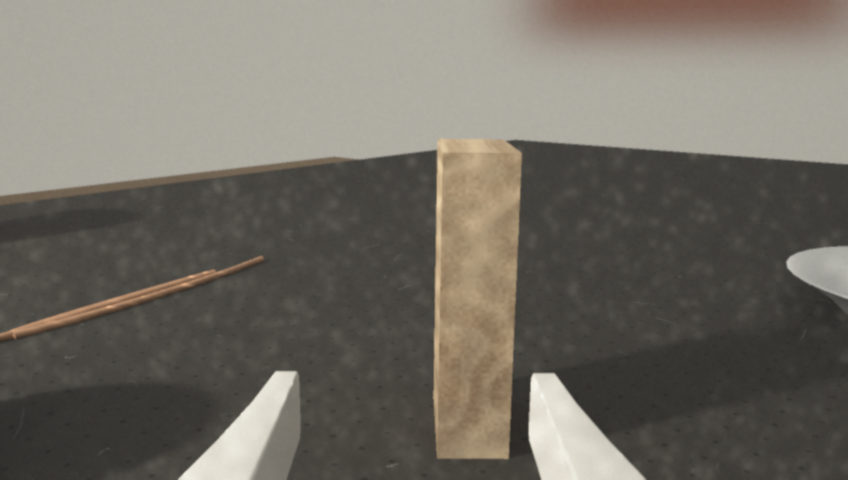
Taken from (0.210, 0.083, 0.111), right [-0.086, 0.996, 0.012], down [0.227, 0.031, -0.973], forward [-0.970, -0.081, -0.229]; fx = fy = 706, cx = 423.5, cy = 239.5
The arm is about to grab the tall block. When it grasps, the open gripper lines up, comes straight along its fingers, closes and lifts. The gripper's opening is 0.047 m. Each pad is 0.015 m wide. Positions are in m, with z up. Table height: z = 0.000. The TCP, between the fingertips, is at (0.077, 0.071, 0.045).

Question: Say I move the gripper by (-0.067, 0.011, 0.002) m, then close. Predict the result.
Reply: It's held firmly, and lifts cleanly.
